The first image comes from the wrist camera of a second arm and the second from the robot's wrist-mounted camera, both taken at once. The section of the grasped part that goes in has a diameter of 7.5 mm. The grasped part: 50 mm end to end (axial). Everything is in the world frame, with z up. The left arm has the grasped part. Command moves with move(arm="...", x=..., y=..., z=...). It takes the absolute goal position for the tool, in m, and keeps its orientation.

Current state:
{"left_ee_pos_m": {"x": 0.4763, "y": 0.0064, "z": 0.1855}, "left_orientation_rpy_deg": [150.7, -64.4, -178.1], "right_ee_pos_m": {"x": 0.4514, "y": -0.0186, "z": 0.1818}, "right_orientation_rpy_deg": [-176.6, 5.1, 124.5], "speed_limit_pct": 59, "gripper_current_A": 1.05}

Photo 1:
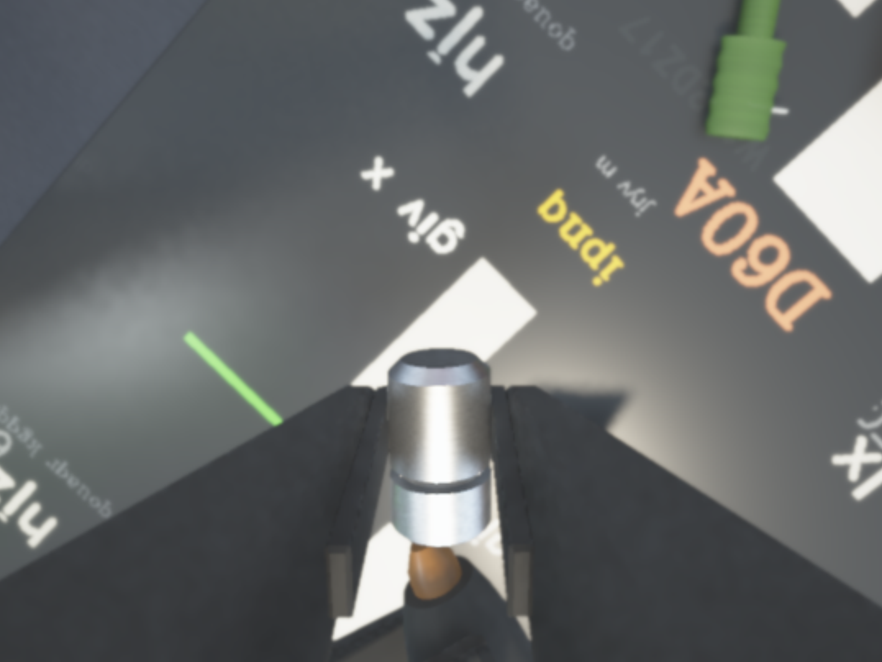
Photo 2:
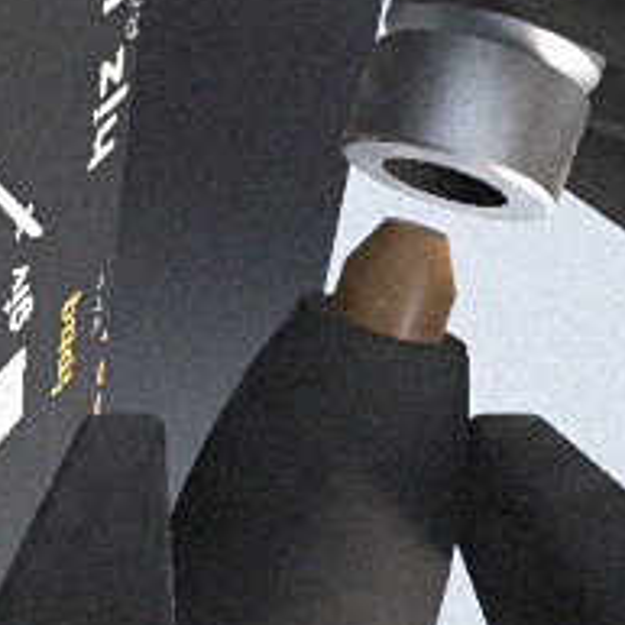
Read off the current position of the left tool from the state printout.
{"x": 0.4763, "y": 0.0064, "z": 0.1855}
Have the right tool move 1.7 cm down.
move(arm="right", x=0.4514, y=-0.0186, z=0.1648)
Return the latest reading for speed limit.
59%
